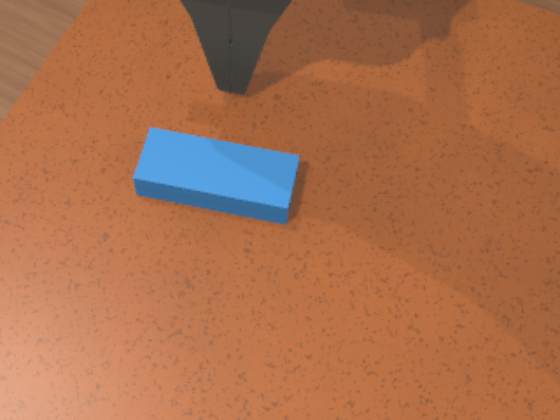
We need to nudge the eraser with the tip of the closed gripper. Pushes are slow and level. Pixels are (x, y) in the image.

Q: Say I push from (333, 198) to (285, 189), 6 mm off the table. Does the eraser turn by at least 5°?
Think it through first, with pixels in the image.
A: In the image, it goes mostly left.
The center of mass is at (217, 175).
The push's line passes through the center of mass.
Pushing left, through the center of mass, slides it with almost no turn.
Answer: No
